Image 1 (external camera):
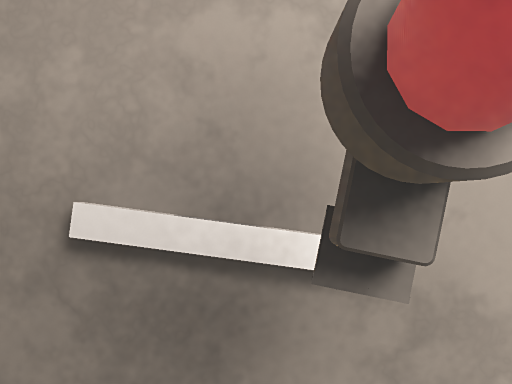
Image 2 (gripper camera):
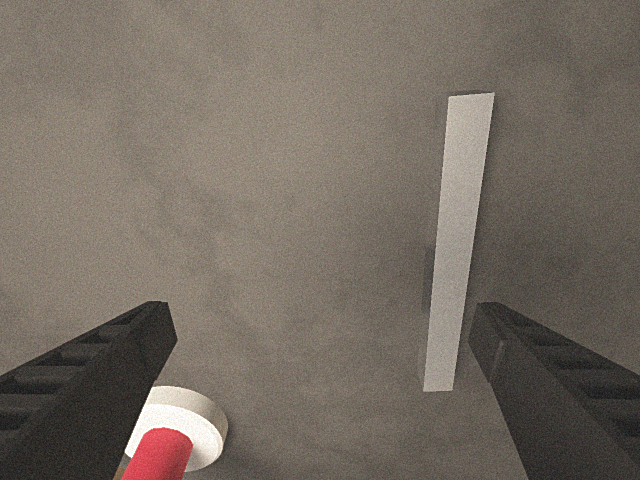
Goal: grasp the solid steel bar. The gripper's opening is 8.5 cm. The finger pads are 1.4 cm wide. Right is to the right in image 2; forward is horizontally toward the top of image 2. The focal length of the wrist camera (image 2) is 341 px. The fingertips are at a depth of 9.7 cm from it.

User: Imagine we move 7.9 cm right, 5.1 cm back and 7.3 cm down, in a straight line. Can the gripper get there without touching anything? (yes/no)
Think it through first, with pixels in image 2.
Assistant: Path of the gripper's tip: (321, 321) to (468, 306)
Height above the table: 11.6 cm to 4.3 cm
Nothing is in the way.
Answer: yes

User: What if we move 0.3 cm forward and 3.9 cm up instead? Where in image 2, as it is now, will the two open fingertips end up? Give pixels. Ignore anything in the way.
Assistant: (86, 451) and (556, 456)

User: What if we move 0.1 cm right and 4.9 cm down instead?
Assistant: (221, 241) and (428, 241)

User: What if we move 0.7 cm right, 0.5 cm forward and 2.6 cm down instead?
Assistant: (219, 259) and (465, 259)

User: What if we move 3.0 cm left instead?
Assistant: (70, 319) and (364, 320)
